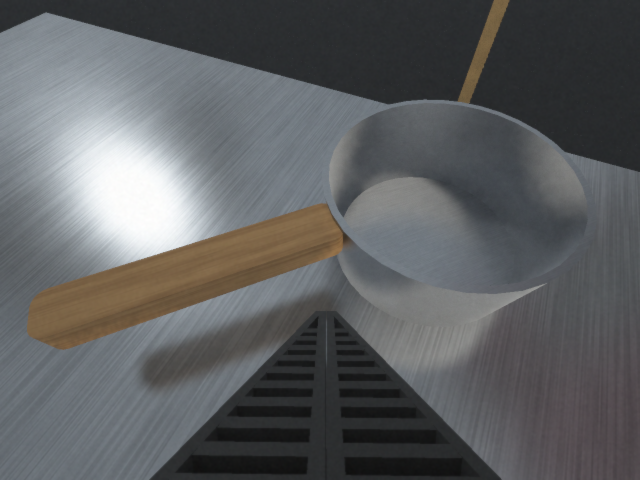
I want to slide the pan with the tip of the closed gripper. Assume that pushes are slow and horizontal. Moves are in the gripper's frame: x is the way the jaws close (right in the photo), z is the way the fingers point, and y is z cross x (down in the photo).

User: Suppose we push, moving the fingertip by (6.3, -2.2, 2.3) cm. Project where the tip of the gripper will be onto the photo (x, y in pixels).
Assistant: (461, 260)

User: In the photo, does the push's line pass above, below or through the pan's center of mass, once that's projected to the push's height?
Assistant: Below it

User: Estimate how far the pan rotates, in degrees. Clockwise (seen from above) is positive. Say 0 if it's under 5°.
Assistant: -25
